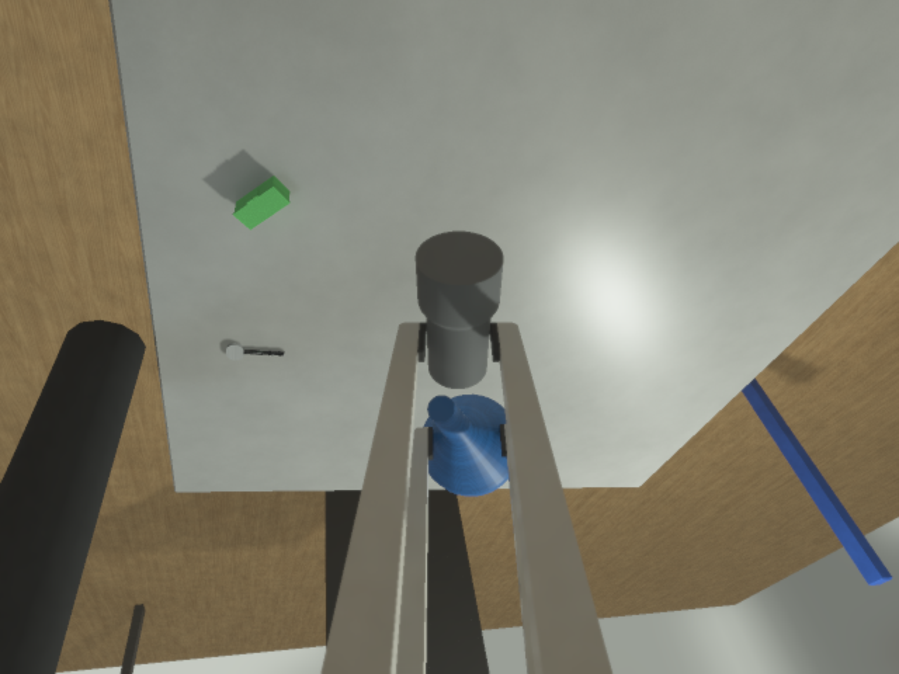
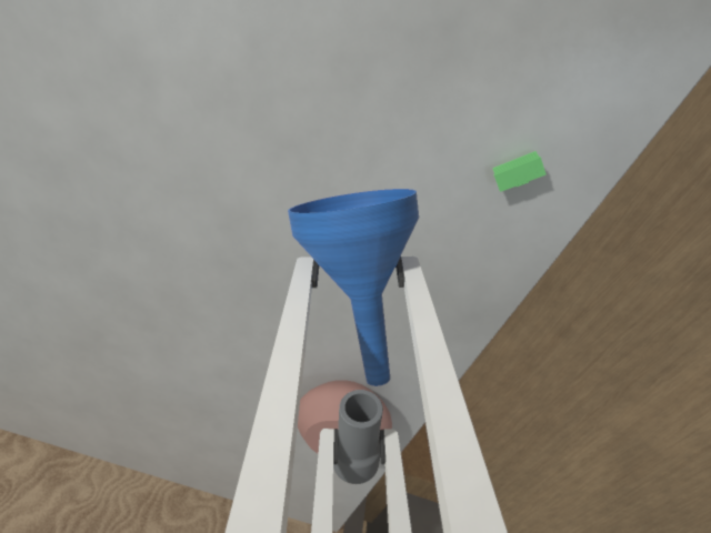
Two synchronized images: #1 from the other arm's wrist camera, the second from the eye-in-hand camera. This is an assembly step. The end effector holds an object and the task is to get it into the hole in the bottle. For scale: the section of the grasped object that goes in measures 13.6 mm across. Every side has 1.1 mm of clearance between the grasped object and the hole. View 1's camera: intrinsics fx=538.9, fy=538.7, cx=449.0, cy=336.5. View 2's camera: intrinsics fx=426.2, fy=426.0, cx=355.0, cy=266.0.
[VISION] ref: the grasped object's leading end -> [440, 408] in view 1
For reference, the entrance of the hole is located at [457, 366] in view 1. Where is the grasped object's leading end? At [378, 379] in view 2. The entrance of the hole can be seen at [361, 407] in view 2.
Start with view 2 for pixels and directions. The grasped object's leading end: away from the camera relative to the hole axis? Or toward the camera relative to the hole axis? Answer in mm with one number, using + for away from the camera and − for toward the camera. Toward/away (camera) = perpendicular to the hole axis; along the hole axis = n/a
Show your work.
View 2: leading end at [378, 379], hole at [361, 407]
View 1: leading end at [440, 408], hole at [457, 366]
Let g be the gap along the axis, d the offset away from view 2's camera, and s the offset to the right in view 2
s ≈ 6.4 mm
In view 2 it looks 12.8 mm out along the axis: 0.56 g + 0.83 d - 0.02 s = 12.8
In view 1 it looks 16.3 mm out along the axis: 0.66 g - 0.74 d + 0.13 s = 16.3
Solving: g = 23.3 mm, d = -0.1 mm
Answer: -0.1
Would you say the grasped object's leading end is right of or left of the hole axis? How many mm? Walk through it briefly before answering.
Leading end at [378, 379], hole at [361, 407]
Gap along the axis ≈ 23.2 mm
Pushed straight in, it lands at [374, 409]
Its miss has a component of 13.3 px right
Scale that way ≈ 2.09 px/mm
Offset = 13.3 / 2.09 = 6.4 mm
Answer: right, 6.4 mm
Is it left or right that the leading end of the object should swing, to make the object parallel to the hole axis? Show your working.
Leading end at [378, 379]
50 mm back along its center line: [362, 273]
If it were straight, that would be at [389, 295]
The difference has a component of 30.2 px left
At about 2.53 px/mm, that's 30.2 / 2.53 = 11.9 mm
Its rear end leans asin(11.9 / 50) = 14° that way, so its leading end points right
Answer: left
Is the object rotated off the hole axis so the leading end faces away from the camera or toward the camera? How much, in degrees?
toward, 20°
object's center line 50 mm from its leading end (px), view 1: [461, 434]
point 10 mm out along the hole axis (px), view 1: [457, 384]
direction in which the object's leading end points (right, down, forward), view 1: [-0.18, -0.37, -0.91]
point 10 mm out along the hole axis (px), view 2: [362, 394]
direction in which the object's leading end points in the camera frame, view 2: [0.14, 0.95, 0.27]
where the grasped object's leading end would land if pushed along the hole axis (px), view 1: [440, 369]
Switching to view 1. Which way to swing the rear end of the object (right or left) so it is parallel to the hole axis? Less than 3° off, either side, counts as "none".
left
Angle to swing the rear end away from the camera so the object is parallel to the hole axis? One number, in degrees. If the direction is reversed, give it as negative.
-22
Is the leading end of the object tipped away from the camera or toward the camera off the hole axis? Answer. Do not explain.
toward
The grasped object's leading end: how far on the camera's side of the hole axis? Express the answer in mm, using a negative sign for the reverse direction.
1.2
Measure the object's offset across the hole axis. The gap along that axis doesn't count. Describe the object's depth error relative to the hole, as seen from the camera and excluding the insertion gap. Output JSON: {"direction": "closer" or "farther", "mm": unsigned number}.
{"direction": "closer", "mm": 1.2}
